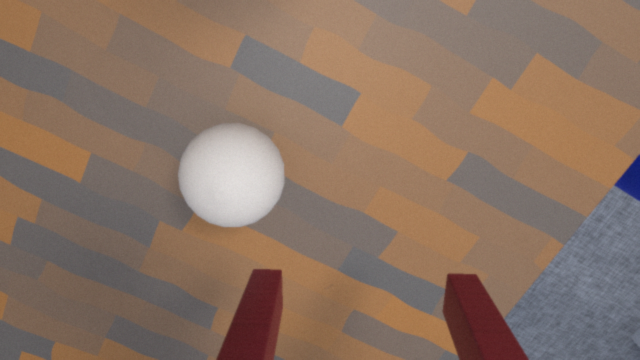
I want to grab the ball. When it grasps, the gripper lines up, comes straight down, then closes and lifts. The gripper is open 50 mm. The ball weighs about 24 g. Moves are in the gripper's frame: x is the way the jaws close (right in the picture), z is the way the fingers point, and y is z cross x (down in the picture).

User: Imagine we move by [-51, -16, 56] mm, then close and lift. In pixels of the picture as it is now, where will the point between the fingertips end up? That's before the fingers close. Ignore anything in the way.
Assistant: [233, 175]

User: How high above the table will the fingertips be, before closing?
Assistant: 18 mm

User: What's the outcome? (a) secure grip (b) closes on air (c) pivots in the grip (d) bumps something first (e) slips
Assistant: a

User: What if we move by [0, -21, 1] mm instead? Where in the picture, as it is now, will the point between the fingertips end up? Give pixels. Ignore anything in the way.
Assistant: [365, 229]

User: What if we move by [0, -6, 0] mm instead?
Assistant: [363, 275]
